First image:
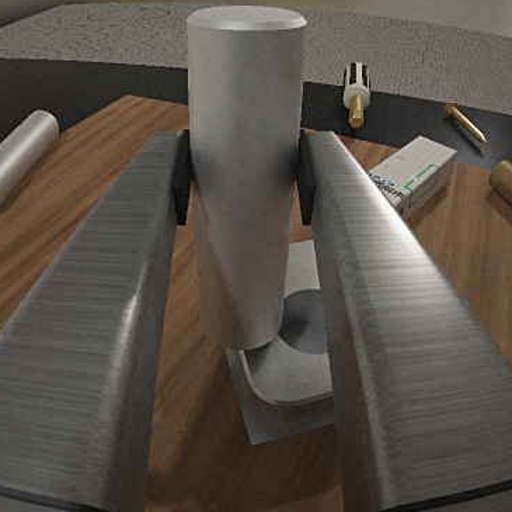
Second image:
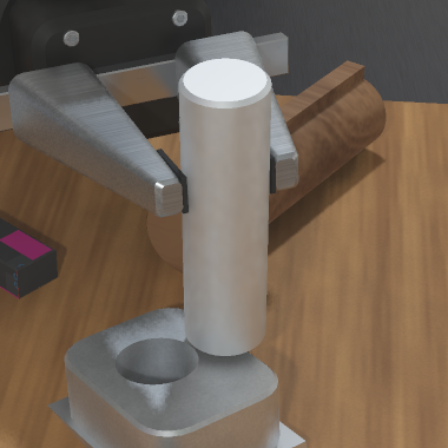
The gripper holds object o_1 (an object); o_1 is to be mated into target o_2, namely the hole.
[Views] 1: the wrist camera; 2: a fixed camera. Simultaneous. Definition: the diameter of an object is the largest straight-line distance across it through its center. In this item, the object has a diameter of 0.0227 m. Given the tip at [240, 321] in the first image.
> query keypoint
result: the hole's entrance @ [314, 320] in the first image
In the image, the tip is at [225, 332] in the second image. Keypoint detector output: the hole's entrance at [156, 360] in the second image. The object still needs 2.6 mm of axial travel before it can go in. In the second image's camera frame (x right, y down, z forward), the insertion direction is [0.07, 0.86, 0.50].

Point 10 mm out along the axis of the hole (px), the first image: [318, 299]
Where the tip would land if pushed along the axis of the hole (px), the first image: [240, 326]
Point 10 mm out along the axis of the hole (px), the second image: [154, 330]
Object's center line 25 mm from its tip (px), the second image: [225, 261]
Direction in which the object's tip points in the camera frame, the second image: [0.03, 0.78, 0.62]
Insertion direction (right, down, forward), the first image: [0.00, 0.79, 0.62]
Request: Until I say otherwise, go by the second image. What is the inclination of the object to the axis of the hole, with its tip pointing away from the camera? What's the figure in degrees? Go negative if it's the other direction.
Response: 8
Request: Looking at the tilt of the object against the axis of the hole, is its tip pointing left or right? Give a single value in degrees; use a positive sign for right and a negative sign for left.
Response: -2
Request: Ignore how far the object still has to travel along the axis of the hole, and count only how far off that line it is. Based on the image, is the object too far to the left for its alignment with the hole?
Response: No
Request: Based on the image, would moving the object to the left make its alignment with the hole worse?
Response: No
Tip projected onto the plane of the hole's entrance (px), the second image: [225, 339]
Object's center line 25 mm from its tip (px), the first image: [242, 252]
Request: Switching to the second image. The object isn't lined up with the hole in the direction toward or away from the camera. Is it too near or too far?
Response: Too far
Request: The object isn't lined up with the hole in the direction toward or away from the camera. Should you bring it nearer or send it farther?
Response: Nearer
